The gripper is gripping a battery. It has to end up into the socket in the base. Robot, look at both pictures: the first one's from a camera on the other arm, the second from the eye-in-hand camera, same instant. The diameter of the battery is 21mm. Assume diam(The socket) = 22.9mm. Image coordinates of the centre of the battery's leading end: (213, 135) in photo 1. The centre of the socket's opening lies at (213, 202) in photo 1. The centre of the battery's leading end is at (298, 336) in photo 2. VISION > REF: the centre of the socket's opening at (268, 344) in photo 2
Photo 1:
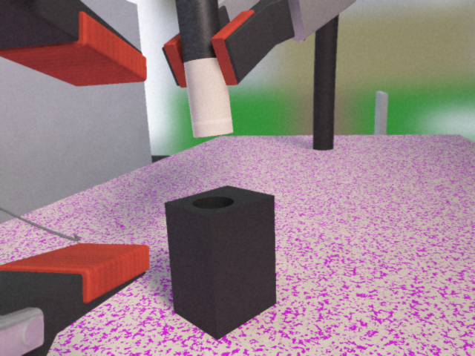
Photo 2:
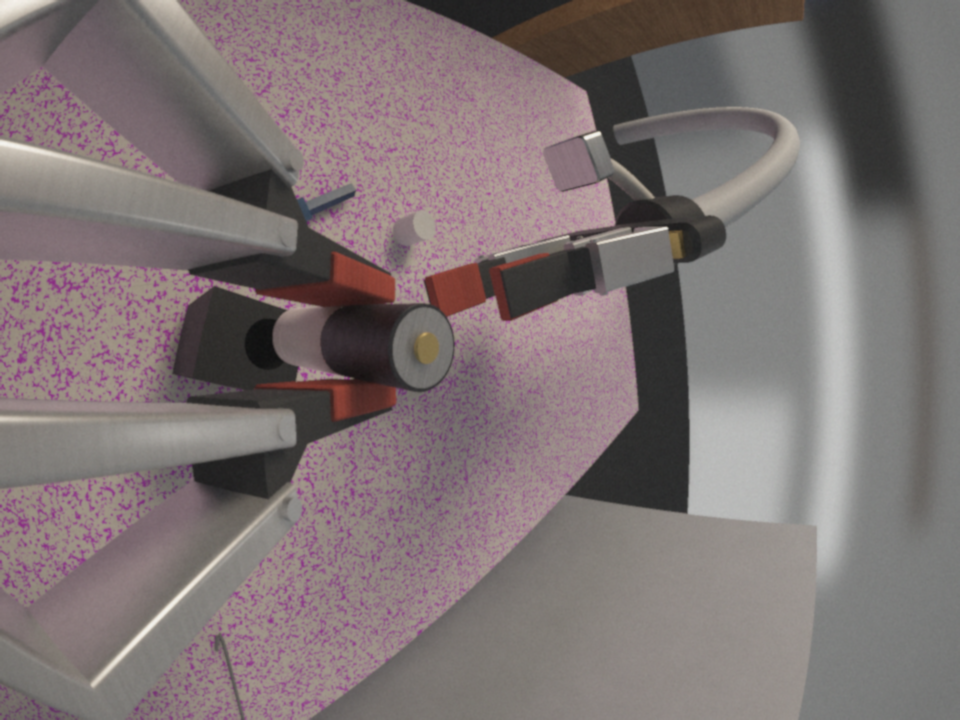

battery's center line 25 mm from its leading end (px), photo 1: (207, 86)
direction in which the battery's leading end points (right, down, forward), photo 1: [0.12, 0.98, 0.18]
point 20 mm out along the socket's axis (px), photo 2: (285, 342)
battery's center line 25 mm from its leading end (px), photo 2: (330, 339)
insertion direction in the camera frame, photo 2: [-0.76, 0.01, 0.64]
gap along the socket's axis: 36.7 mm
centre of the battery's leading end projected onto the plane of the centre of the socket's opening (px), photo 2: (264, 341)
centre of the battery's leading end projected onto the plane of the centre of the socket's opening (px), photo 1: (217, 201)
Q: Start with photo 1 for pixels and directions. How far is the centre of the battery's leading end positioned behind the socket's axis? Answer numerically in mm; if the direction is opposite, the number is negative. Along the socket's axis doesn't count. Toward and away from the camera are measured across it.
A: 0.7
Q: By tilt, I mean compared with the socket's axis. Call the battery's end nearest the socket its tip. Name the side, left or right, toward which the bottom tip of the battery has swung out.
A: right
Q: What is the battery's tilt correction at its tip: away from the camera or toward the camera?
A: The tip needs 3.2° away from the camera.
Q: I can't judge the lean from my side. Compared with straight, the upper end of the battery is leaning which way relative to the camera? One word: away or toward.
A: away
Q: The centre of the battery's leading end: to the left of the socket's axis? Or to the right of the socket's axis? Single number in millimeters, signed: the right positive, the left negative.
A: 2.1
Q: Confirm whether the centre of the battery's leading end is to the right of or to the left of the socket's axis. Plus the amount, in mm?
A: 2.1 mm right
